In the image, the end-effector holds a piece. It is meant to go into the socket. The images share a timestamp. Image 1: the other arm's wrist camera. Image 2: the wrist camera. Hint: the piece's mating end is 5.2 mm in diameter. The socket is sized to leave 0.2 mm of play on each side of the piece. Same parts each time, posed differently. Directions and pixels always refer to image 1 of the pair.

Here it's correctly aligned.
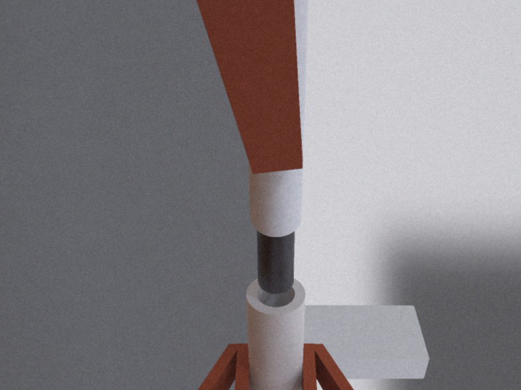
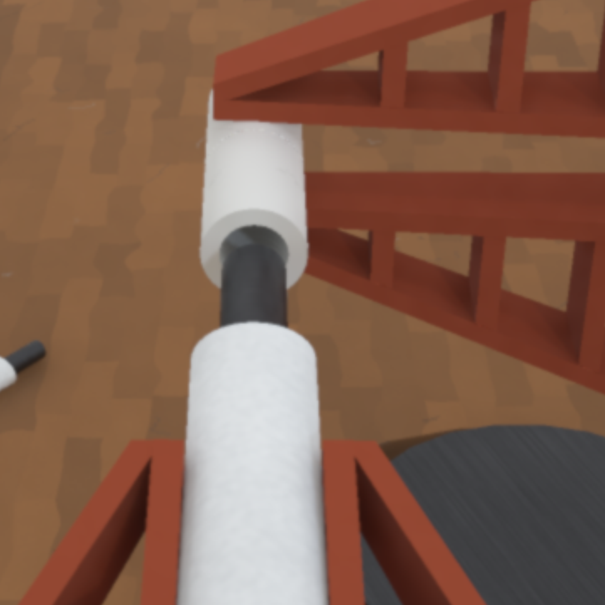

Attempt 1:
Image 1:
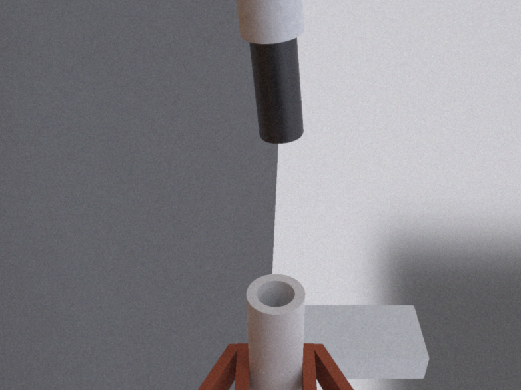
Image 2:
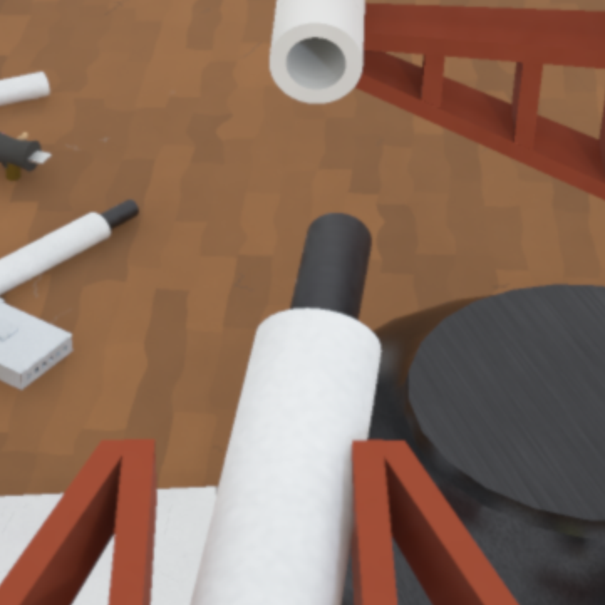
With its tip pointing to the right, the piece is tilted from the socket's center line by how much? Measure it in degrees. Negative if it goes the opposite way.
5
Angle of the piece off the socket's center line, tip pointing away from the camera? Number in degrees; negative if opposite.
-6
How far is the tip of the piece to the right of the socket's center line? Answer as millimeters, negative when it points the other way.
1
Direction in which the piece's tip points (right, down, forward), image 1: [0.09, 0.84, 0.53]

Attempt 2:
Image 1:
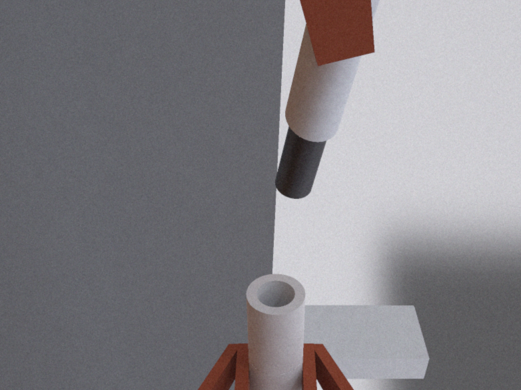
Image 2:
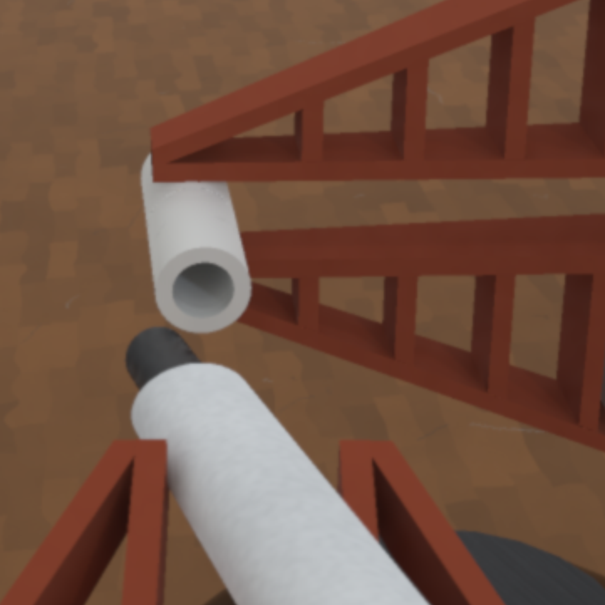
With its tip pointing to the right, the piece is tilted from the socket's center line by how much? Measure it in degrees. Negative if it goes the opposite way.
-10
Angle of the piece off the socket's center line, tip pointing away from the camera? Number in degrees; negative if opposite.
10
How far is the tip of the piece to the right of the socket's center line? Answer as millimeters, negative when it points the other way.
2
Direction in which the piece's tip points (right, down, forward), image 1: [-0.18, 0.66, 0.73]

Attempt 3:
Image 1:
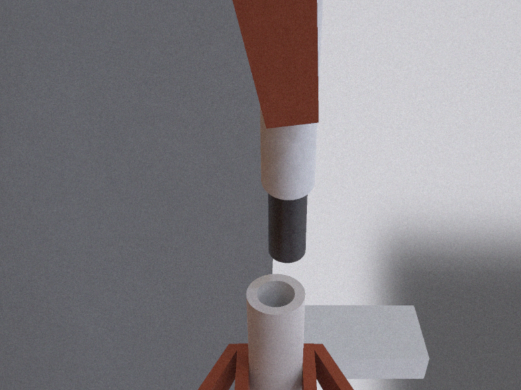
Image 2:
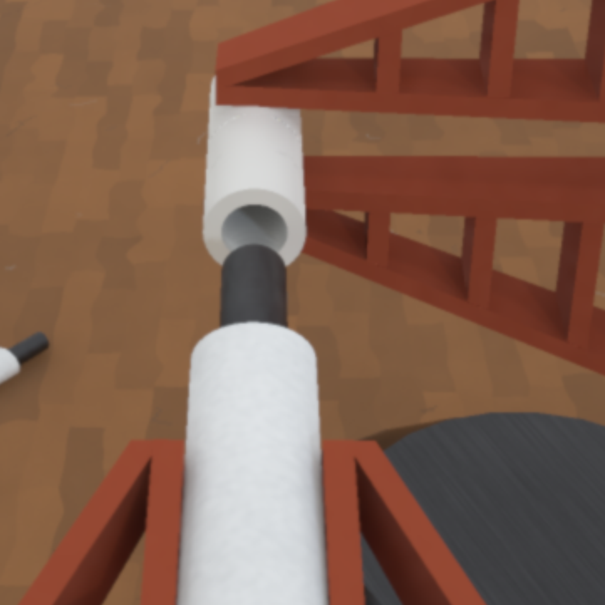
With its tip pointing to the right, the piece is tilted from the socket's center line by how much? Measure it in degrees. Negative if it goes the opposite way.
0
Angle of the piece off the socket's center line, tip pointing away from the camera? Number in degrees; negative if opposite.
0
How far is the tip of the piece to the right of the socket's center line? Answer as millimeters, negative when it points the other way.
2
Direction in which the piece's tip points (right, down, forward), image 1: [0.00, 0.79, 0.61]
